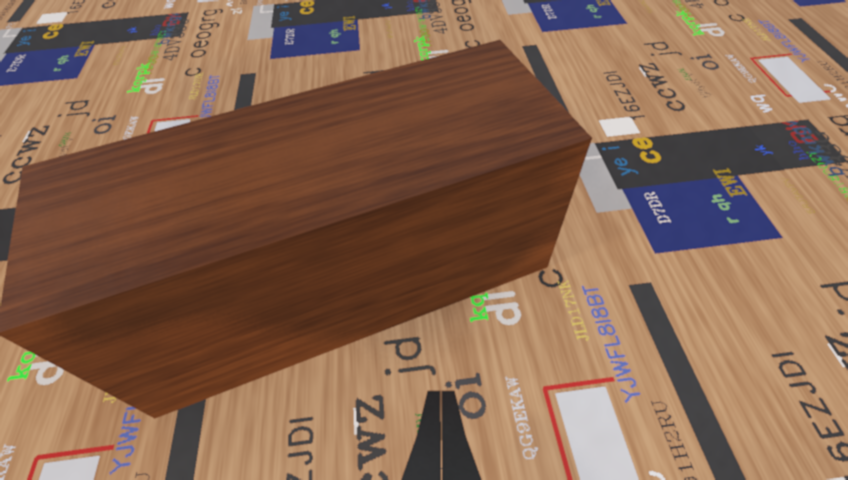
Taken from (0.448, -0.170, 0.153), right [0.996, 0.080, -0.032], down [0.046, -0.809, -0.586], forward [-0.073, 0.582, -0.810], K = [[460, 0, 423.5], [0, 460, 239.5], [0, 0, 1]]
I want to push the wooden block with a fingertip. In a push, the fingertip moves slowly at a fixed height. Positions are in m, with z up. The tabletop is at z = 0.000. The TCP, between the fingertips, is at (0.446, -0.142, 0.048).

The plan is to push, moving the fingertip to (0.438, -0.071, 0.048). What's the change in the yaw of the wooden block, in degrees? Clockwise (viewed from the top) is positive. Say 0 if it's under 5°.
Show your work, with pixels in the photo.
The push goes from (441, 415) to (426, 177).
In the photo, it goes mostly up.
The center of mass is at (330, 225). Projected to the push's height, it's at (320, 196).
The push's line passes right of the center of mass.
Pushing up, right of the center of mass, turns it counterclockwise.
Answer: -18

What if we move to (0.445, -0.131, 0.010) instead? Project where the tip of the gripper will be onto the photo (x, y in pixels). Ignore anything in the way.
(437, 411)

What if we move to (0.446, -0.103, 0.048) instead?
(449, 265)
